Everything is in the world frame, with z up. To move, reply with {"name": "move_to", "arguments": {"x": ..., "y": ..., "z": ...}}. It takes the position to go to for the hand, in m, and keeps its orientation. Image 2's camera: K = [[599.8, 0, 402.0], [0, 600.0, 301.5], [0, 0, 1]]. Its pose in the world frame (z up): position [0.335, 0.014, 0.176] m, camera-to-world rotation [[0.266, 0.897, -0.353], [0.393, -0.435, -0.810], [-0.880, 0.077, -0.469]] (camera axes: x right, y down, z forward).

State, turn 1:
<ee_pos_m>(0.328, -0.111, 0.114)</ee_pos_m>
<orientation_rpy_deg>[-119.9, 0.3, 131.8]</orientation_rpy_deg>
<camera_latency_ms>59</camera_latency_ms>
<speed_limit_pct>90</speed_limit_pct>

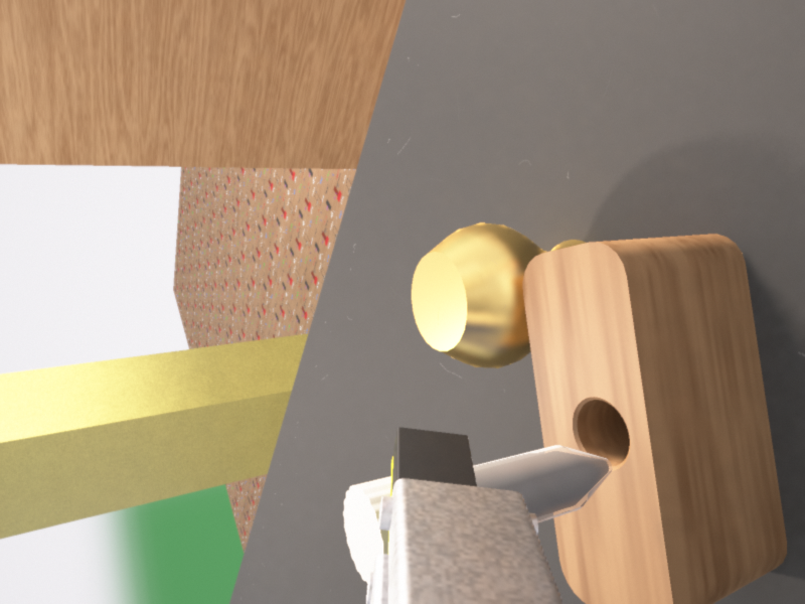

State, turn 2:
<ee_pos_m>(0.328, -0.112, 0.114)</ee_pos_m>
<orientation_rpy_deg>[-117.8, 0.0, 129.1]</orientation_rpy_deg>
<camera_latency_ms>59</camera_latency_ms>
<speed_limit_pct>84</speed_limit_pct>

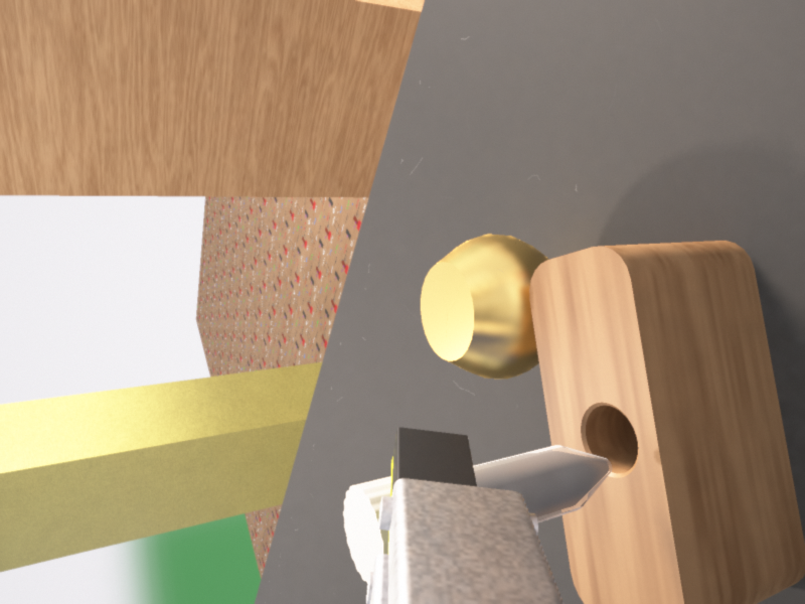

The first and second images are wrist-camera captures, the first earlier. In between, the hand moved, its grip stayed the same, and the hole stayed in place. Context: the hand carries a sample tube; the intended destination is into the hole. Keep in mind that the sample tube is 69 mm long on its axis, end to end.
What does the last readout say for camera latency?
59 ms
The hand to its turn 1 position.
{"name": "move_to", "arguments": {"x": 0.328, "y": -0.111, "z": 0.114}}
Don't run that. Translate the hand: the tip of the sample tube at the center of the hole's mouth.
{"name": "move_to", "arguments": {"x": 0.322, "y": -0.117, "z": 0.105}}
